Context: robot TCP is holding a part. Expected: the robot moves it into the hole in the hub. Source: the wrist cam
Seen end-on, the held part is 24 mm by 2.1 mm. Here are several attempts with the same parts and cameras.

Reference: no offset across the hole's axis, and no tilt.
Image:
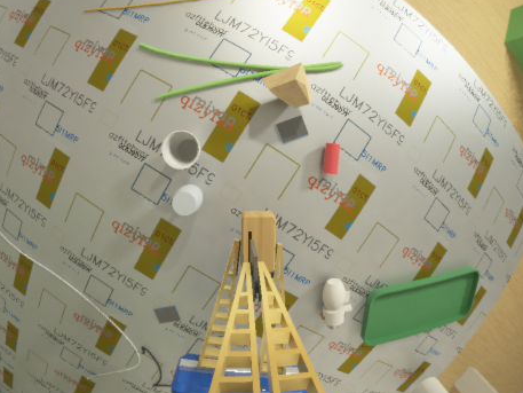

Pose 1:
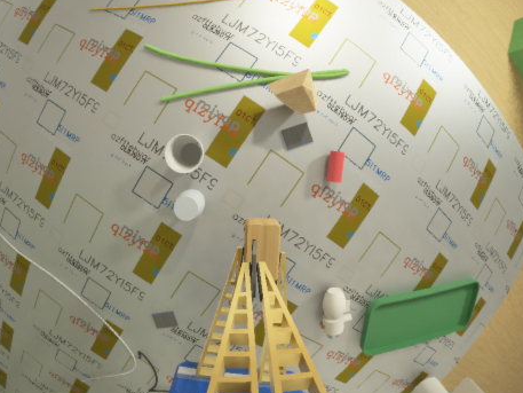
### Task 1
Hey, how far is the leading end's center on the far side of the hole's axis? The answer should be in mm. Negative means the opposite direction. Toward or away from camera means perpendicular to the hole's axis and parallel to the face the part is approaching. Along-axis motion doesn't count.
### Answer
-3
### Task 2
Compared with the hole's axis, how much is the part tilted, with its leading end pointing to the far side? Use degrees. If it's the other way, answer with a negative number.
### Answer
3.2
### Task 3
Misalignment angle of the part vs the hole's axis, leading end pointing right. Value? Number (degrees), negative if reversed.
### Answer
4.8
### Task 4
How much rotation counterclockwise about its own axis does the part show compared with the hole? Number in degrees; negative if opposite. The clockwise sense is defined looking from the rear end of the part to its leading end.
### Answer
1.6
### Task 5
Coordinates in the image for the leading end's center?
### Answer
(255, 259)
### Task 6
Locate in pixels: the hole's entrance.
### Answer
(253, 256)

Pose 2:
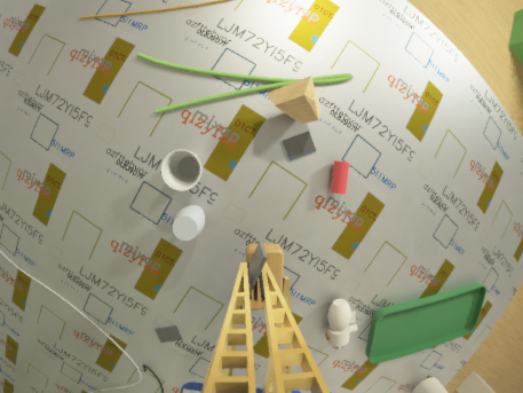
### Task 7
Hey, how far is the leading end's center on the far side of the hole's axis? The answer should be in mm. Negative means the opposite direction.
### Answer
-19
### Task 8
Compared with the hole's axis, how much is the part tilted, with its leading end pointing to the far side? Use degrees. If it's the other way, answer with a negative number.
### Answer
0.8
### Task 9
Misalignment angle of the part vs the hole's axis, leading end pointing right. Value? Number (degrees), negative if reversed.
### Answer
0.5
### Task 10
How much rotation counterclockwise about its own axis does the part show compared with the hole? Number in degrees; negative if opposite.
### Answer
-22.6
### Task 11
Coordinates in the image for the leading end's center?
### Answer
(253, 258)
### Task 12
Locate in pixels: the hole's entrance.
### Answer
(255, 285)
